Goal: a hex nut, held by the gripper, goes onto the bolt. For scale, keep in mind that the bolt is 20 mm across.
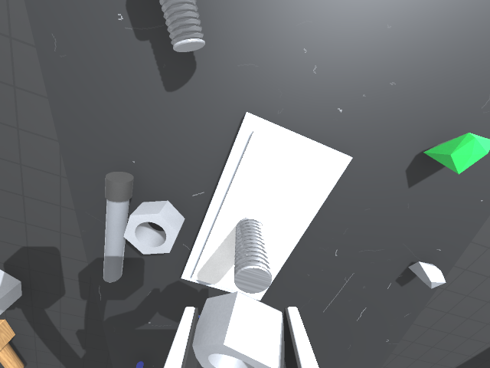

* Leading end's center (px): (246, 316)
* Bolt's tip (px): (252, 281)
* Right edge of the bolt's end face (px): (270, 280)
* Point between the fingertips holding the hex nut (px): (241, 324)
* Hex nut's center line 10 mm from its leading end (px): (240, 344)
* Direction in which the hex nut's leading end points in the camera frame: [0.25, -0.49, 0.83]
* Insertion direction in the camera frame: [0.00, -0.38, 0.93]
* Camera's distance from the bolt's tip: 11.0 cm
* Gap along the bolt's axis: 16 mm
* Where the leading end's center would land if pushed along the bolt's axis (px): (245, 283)
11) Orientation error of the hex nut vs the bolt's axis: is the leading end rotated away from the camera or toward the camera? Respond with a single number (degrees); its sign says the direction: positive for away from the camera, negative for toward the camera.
-8
